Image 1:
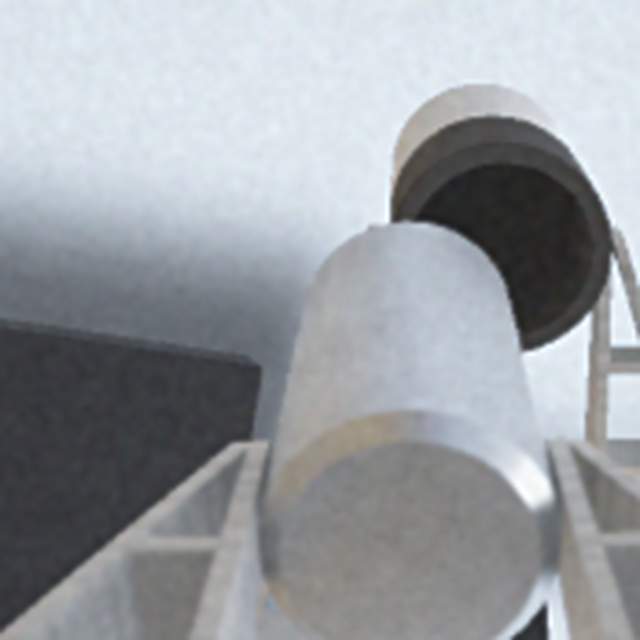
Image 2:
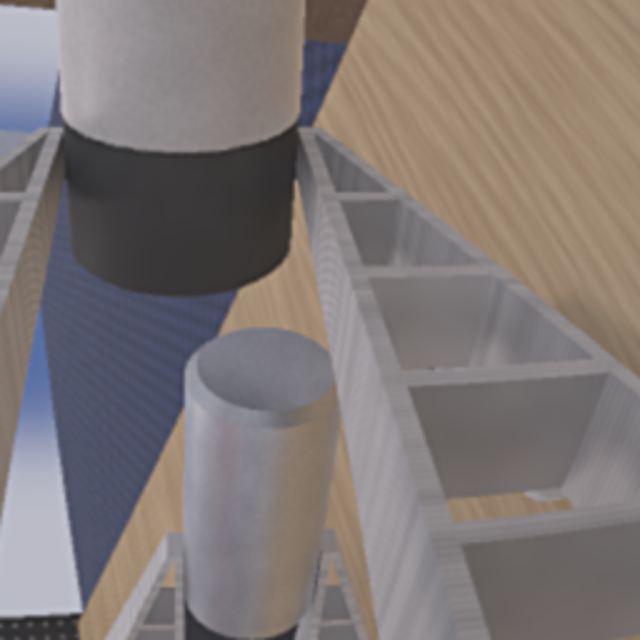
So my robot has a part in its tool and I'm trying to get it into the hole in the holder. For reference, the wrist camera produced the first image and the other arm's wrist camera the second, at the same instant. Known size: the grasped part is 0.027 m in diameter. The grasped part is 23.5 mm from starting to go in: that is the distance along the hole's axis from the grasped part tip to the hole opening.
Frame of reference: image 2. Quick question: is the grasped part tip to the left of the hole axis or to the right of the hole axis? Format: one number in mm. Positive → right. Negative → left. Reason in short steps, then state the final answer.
Leading end at (266, 366), hole at (180, 238)
Gap along the axis ≈ 23.5 mm
Pushed straight in, it lands at (274, 243)
Its miss has a component of 93.8 px right
Scale that way ≈ 6.58 px/mm
Offset = 93.8 / 6.58 = 14.3 mm
Answer: 14.3

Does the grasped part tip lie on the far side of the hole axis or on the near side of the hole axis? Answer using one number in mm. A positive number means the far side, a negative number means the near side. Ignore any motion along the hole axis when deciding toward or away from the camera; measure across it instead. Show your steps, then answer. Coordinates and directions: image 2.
Image 2: leading end at (266, 366), hole at (180, 238)
Image 1: leading end at (406, 316), hole at (501, 252)
Let g be the gap along the axis, d the offset away from image 2's camera, and s the offset to the right in image 2
s ≈ 14.3 mm
In image 2 it looks 21.3 mm out along the axis: 0.87 g - 0.48 d + 0.03 s = 21.3
In image 1 it looks 5.1 mm out along the axis: 0.3 g - 0.94 d - 0.18 s = 5.1
Solving: g = 23.6 mm, d = -0.6 mm
Answer: -0.6
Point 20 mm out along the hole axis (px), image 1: (512, 295)
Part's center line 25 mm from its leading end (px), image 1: (407, 391)
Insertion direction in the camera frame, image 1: [-0.01, -0.47, 0.88]
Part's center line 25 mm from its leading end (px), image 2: (258, 473)
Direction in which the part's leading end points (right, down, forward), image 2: [0.00, -0.91, -0.41]
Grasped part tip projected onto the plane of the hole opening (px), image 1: (406, 262)
